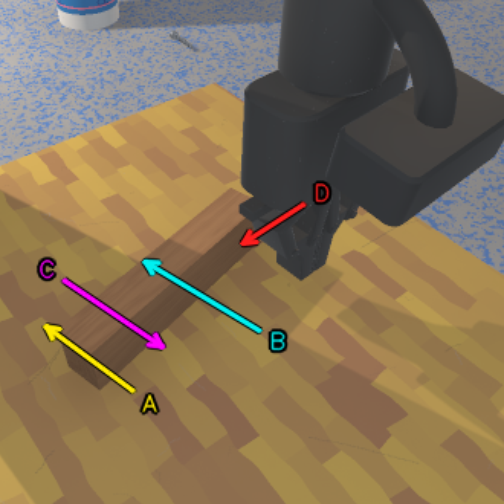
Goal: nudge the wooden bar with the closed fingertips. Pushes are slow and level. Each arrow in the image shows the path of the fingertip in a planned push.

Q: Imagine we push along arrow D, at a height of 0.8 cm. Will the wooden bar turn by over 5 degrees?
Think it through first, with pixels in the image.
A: The push goes from [303, 204] to [243, 243].
In the image, it goes mostly left.
The center of mass is at [171, 279]. Projected to the push's height, it's at [171, 289].
The push's line passes through the center of mass.
Pushing left, through the center of mass, slides it with almost no turn.
Answer: No.
